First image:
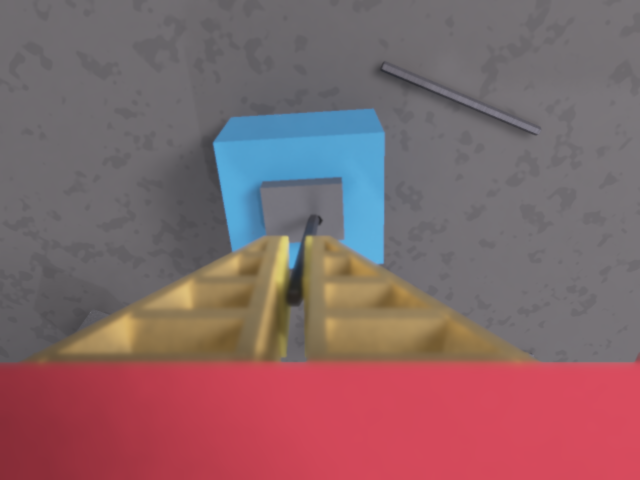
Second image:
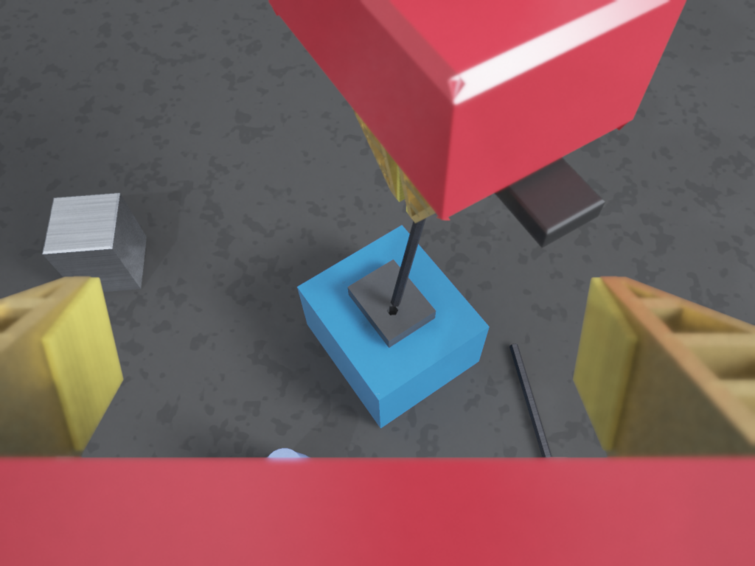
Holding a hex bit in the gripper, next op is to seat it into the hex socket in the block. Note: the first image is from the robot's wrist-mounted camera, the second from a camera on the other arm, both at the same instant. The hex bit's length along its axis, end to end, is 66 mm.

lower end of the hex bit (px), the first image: [313, 218]
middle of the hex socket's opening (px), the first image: [316, 220]
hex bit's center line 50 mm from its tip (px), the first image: [300, 270]
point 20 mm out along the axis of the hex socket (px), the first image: [316, 250]
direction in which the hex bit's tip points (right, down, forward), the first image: [0.04, -0.27, 0.96]
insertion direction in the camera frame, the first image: [0.00, -0.48, 0.88]
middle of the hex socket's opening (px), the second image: [392, 310]
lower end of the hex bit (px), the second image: [395, 303]
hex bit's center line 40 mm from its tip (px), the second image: [417, 227]
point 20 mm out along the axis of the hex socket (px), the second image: [392, 283]
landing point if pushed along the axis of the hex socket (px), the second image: [395, 306]
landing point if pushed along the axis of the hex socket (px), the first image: [313, 215]
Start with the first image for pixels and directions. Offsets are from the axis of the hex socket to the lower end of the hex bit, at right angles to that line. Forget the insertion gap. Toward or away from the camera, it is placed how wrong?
Too much toward the camera
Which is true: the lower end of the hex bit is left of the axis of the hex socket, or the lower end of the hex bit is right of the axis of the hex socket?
left
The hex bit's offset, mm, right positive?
-1 mm
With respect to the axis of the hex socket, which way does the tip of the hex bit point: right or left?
right
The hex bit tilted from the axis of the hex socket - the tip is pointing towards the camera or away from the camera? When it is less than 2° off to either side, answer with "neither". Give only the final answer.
away
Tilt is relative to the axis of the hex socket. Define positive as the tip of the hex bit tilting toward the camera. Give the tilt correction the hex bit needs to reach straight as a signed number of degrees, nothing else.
13
